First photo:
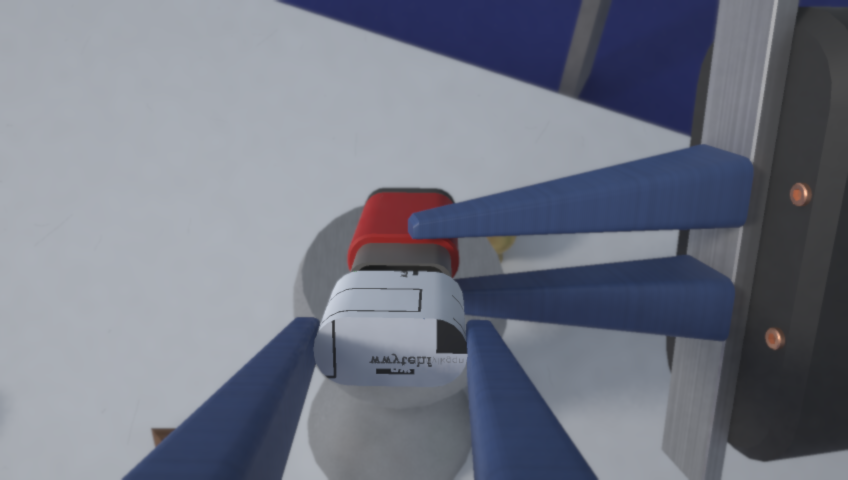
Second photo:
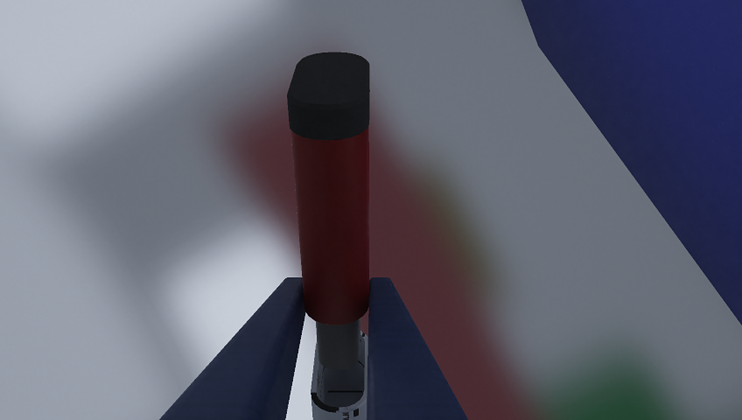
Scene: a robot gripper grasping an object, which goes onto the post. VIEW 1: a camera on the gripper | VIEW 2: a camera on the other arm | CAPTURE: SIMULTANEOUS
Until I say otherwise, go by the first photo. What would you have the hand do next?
It's lined up and straight, so slide it straight on.
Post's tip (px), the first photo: [400, 282]
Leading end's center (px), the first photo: [397, 301]
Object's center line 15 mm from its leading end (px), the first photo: [392, 334]
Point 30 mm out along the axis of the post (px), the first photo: [391, 347]
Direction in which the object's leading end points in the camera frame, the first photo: [0.01, -0.31, 0.95]
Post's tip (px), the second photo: [340, 332]
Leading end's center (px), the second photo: [341, 365]
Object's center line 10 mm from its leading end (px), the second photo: [342, 397]
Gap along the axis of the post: 9.9 mm
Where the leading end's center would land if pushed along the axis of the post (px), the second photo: [340, 332]
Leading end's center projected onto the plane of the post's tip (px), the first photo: [400, 282]
